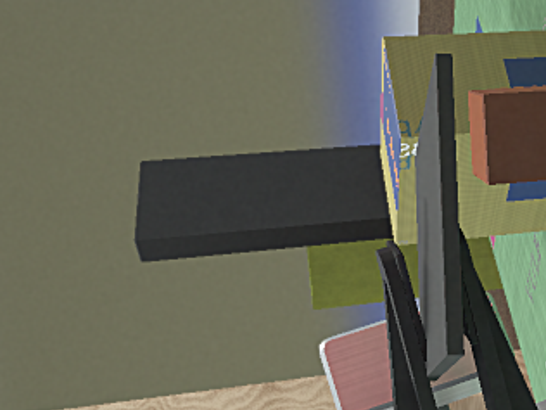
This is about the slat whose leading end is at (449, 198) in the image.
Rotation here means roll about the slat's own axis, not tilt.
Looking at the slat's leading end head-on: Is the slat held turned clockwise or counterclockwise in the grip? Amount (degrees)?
16.9° clockwise

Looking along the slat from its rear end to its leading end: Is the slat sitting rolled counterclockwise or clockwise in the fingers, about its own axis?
counterclockwise

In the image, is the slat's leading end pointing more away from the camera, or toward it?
toward

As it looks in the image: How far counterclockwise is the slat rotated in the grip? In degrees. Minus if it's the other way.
-16.9

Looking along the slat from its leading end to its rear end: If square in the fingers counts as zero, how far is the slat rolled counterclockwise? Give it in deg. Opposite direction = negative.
-16.9
